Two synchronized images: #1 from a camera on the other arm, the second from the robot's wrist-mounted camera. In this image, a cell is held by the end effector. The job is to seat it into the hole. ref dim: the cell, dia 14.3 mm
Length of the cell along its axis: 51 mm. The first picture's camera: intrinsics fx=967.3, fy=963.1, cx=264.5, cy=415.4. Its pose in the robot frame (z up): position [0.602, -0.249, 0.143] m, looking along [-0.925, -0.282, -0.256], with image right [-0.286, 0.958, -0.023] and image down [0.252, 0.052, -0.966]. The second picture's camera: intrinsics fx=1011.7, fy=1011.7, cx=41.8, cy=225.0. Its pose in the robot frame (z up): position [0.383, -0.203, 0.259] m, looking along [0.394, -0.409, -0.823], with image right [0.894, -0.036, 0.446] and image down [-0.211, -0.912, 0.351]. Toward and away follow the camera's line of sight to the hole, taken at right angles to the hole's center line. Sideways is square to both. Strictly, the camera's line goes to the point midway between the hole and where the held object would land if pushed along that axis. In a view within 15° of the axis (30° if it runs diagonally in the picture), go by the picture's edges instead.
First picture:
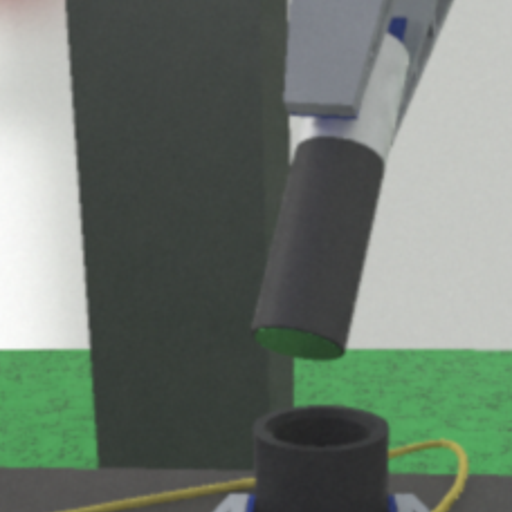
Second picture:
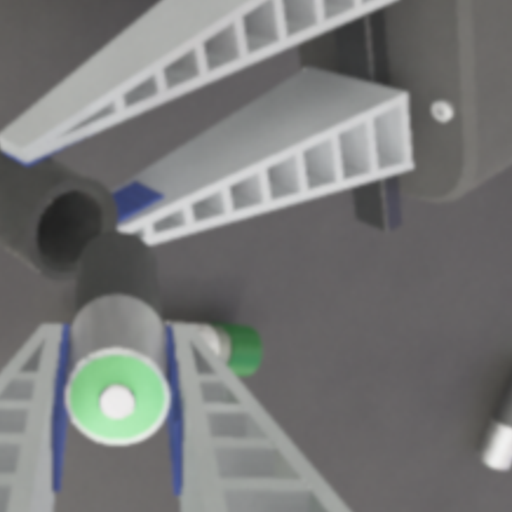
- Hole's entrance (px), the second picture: [73, 229]

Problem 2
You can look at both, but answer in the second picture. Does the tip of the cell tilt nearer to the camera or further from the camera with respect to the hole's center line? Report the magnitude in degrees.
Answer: Further, 31°
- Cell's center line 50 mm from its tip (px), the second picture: [117, 398]
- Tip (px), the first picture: [297, 345]
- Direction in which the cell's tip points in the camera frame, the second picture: [0.07, -0.32, 0.95]
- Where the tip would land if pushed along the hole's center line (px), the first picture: [298, 427]
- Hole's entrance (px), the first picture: [320, 426]
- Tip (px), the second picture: [117, 267]
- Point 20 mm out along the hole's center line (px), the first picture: [320, 297]

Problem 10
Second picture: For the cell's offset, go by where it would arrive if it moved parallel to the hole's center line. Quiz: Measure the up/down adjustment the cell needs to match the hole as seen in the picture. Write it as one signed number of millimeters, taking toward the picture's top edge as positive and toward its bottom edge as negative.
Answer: +1.7 mm
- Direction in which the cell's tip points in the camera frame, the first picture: [-0.22, 0.95, -0.22]
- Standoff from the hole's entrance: 12.9 mm
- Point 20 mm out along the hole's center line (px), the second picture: [134, 266]
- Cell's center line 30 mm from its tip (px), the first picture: [338, 164]
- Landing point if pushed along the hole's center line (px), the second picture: [79, 243]

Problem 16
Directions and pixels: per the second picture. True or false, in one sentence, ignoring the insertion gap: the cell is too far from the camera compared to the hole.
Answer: True, it is too far from the camera.

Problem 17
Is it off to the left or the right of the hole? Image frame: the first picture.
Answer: left

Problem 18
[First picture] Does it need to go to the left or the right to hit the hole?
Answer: right
